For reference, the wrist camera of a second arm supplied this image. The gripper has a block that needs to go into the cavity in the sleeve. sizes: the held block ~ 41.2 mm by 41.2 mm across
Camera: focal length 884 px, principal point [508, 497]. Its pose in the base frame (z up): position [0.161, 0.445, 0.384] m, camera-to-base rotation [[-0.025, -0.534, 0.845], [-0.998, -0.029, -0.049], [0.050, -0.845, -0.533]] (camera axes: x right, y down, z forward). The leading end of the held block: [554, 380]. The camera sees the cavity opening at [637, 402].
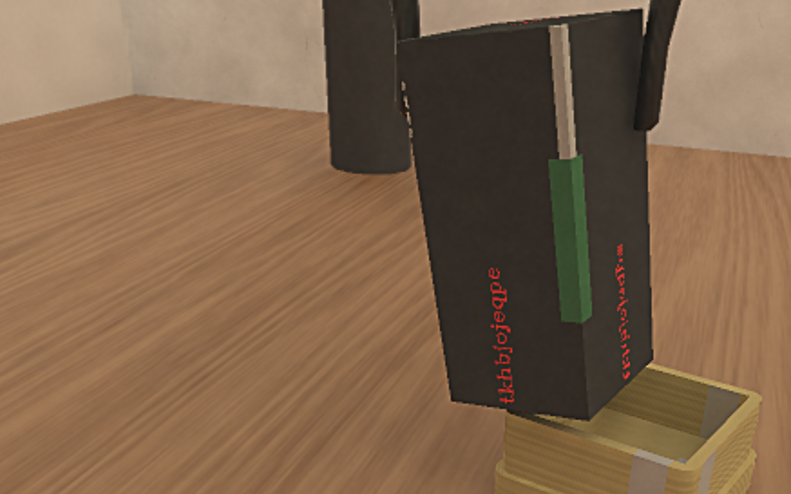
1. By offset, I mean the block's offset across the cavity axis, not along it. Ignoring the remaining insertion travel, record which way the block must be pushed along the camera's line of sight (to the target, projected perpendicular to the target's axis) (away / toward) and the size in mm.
Away, 4.4 mm
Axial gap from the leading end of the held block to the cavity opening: 6.1 mm
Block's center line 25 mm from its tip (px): [546, 291]
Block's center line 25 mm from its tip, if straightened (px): [561, 292]

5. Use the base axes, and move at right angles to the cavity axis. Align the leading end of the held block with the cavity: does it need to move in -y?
Yes
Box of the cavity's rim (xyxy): [517, 353, 750, 464]
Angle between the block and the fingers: 9°

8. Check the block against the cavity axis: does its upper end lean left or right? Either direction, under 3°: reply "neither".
Left

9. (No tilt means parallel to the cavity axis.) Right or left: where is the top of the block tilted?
left

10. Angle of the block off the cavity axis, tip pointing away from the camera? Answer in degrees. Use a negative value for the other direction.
-1

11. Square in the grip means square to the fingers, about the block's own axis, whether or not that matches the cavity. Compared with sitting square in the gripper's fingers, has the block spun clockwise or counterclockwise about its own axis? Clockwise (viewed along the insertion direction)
Clockwise

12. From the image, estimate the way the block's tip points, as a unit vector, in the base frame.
[-0.04, -0.16, -0.99]

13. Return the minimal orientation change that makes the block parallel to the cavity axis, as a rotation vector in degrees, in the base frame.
[9, -2, 0]

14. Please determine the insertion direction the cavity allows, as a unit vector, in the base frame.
[0.00, 0.00, -1.00]
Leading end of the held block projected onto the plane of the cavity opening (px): [552, 400]

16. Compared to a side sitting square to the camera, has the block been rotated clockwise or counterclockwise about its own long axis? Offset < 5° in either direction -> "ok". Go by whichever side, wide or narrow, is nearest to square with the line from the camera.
Clockwise
